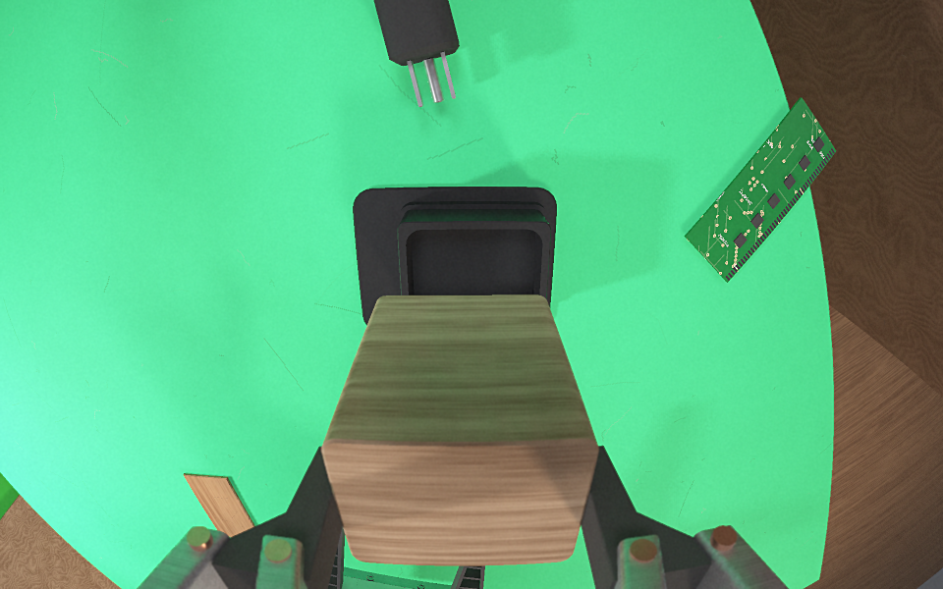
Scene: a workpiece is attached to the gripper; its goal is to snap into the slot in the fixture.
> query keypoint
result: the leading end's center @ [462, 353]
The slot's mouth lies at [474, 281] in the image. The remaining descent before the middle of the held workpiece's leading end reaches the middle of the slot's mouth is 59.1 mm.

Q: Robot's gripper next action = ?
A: Shift the workpiece 5 mm right and 2 mm away from the camera. Then slide it straight in.
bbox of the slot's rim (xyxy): [405, 229, 543, 329]
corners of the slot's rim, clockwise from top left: [405, 229], [543, 229], [537, 328], [410, 329]
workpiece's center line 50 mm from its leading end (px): [461, 482]
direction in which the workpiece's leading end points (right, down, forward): [-0.01, -0.41, 0.91]
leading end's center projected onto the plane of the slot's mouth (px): [462, 276]
